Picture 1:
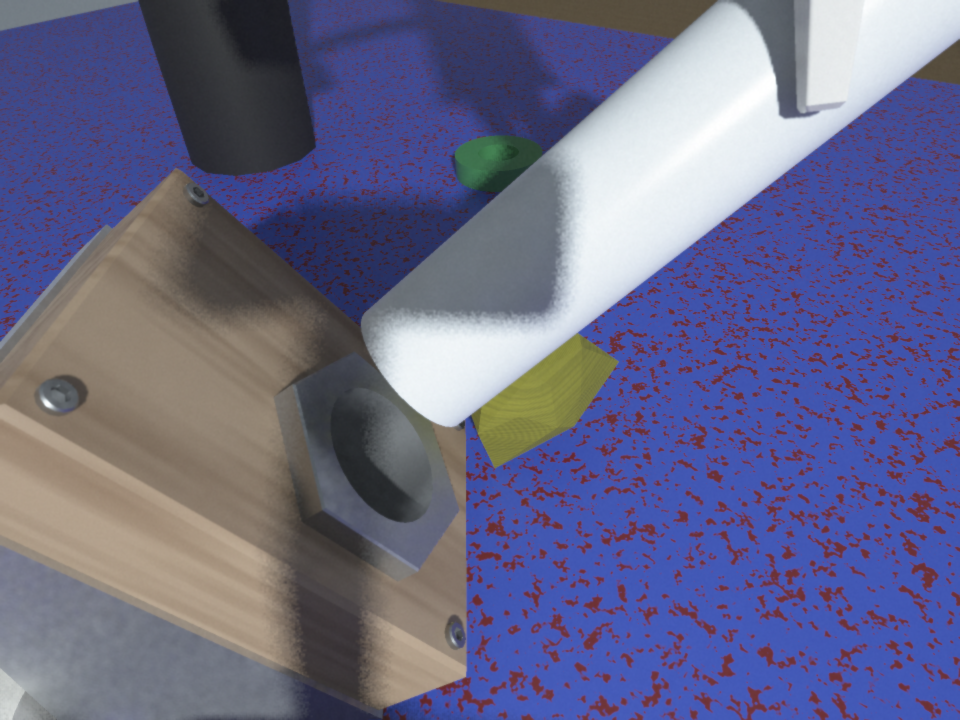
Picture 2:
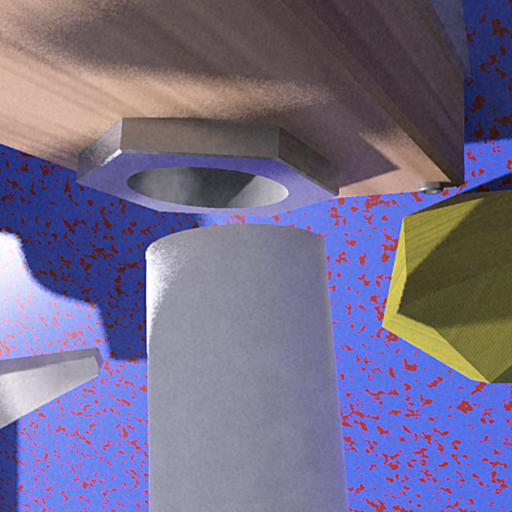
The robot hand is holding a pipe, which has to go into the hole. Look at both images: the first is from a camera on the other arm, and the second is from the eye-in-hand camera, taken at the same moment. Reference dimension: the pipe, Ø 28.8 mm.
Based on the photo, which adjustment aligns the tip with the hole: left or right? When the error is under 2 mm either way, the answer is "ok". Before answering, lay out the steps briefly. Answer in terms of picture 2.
Tip at (236, 251), hole at (208, 190)
Gap along the axis ≈ 12.8 mm
Pushed straight in, it lands at (241, 175)
Its miss has a component of 31.6 px right
Scale that way ≈ 5.78 px/mm
Offset = 31.6 / 5.78 = 5.5 mm
Answer: Left
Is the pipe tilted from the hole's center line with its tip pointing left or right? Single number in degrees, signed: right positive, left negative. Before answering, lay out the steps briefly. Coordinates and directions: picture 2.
Tip at (236, 251)
30 mm back along its center line: (246, 444)
If it were straight, that would be at (226, 442)
The difference has a component of 19.0 px right
At about 6.59 px/mm, that's 19.0 / 6.59 = 2.9 mm
Its rear end leans asin(2.9 / 30) = 6° that way, so its tip points left
Answer: -6
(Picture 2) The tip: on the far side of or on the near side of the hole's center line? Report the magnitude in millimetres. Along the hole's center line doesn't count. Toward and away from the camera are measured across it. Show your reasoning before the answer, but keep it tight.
Picture 2: tip at (236, 251), hole at (208, 190)
Picture 1: tip at (414, 366), hole at (385, 452)
Let g be the gap along the axis, d the offset away from picture 2's camera, and s the offset to the right in picture 2
s ≈ 5.5 mm
In picture 2 it looks 9.6 mm out along the axis: 0.97 g + 0.25 d - 0.01 s = 9.6
In picture 1 it looks -11.8 mm across the axis (down is positive): 1.0 d - 0.06 s = -11.8
Solving: g = 12.9 mm, d = -11.5 mm
Answer: 11.5 mm to the near side
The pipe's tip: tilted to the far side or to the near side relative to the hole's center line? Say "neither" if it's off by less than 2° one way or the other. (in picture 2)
Far side
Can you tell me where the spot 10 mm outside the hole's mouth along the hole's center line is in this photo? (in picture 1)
(423, 430)
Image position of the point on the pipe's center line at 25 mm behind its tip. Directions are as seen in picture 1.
(510, 287)
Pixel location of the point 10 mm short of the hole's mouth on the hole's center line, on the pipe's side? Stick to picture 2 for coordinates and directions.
(205, 244)
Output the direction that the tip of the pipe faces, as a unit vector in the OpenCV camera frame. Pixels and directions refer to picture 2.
[-0.07, -0.96, 0.28]
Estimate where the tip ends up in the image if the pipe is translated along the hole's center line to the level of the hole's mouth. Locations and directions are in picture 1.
(367, 396)
